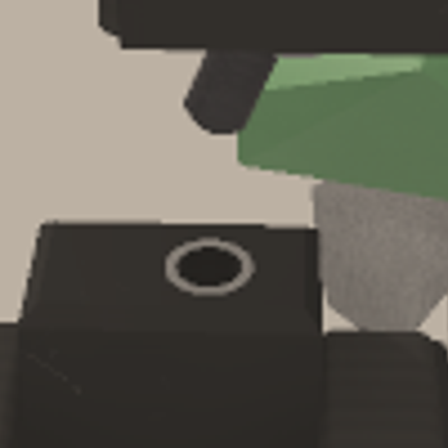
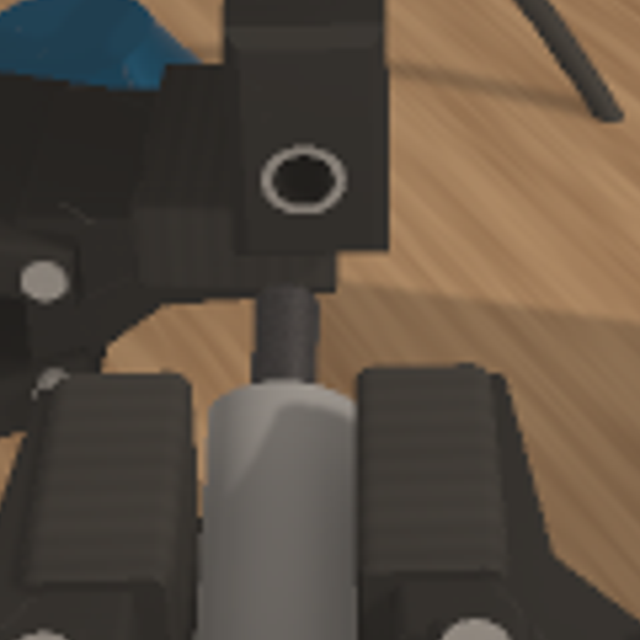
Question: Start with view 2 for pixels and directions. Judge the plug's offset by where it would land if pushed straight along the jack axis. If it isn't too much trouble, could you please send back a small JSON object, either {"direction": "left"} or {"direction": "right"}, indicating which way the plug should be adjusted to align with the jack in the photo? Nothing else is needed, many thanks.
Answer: {"direction": "right"}
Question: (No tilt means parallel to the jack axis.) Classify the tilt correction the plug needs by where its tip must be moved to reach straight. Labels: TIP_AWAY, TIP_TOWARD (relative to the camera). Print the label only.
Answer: TIP_AWAY
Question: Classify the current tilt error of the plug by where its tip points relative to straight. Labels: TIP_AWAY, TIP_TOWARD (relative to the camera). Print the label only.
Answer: TIP_TOWARD
